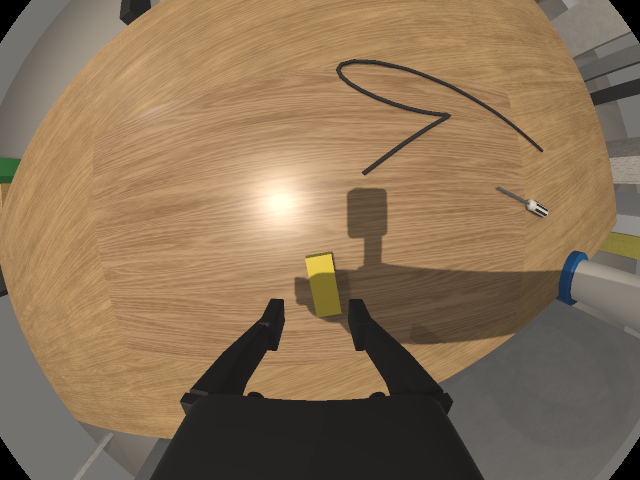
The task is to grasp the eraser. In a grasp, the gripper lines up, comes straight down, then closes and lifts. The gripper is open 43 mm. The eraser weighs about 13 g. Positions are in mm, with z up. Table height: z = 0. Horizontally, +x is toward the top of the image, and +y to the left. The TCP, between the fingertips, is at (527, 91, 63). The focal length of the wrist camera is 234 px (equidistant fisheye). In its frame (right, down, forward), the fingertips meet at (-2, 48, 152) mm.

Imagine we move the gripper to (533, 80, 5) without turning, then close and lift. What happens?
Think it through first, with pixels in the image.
Open fingertips: (304, 277) and (351, 277)
Their height above the table: 5 mm
Way in: clear.
The fingers overlap it by 7 mm from their tips.
Width at the pads: 23 mm
Once gripped, the pads press on it head-on.
Weight: about 13 g
Center of mass: (323, 284), 7 mm horizontally from the middle of where it's gripped
The pads can hold that.
Answer: It's held firmly, and lifts cleanly.

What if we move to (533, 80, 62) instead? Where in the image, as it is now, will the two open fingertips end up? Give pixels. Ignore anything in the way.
(300, 302) and (364, 301)

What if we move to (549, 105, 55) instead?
(264, 275) and (326, 276)

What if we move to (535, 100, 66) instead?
(270, 300) and (335, 301)

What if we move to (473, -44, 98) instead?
(470, 382) and (508, 369)

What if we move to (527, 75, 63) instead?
(307, 311) and (371, 310)

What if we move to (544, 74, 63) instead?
(309, 287) and (374, 287)

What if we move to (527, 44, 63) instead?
(353, 310) and (412, 307)
